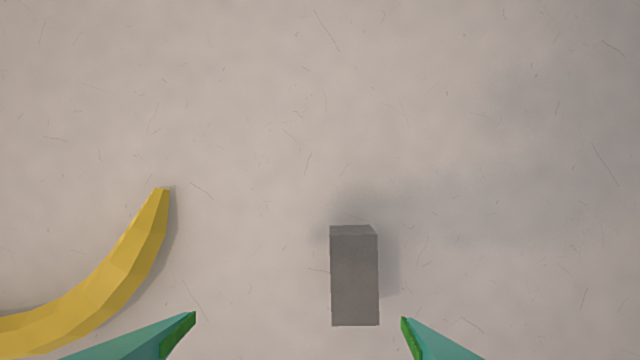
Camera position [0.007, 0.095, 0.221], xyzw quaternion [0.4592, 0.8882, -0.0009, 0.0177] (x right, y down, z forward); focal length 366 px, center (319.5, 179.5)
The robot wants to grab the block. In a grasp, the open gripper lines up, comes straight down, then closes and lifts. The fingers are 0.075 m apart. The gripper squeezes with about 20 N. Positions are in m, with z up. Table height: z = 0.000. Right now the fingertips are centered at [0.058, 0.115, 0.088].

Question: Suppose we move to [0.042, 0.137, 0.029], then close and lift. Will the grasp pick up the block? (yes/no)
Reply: yes
